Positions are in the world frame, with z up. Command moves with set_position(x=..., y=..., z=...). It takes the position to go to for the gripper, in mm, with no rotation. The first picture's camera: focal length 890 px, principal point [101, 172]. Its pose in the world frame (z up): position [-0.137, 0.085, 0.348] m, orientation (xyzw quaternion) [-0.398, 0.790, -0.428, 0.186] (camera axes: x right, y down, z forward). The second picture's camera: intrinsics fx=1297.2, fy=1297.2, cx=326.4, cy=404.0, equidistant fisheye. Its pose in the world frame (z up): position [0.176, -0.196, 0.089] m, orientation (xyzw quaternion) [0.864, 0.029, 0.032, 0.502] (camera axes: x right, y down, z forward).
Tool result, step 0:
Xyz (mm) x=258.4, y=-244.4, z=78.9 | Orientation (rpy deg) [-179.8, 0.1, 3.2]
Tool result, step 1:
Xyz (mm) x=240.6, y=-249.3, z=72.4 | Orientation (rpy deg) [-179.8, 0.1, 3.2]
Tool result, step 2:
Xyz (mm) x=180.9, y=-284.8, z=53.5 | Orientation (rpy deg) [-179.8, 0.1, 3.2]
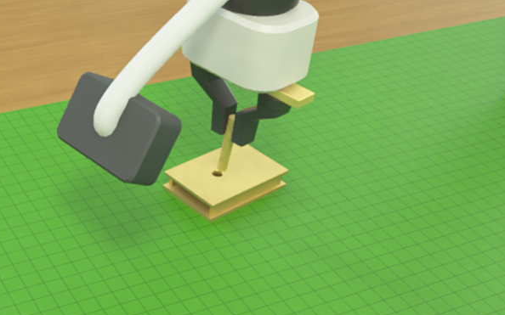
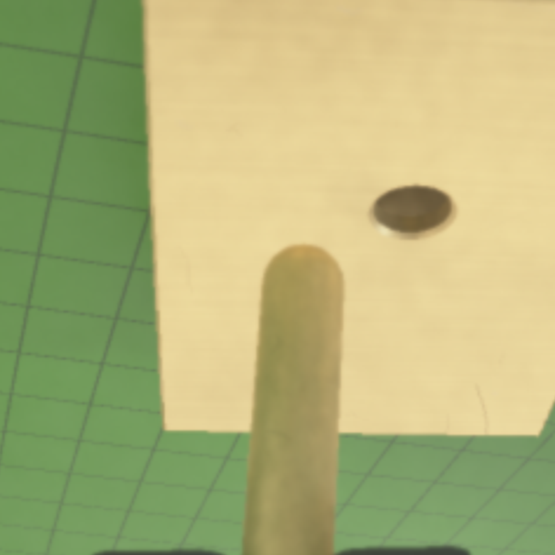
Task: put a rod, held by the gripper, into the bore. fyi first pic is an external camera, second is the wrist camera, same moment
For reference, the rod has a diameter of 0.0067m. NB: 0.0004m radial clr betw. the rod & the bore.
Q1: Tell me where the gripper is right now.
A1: x=180.9, y=-284.8, z=53.5
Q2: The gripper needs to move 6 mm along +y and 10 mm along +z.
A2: set_position(x=180.9, y=-278.8, z=63.5)
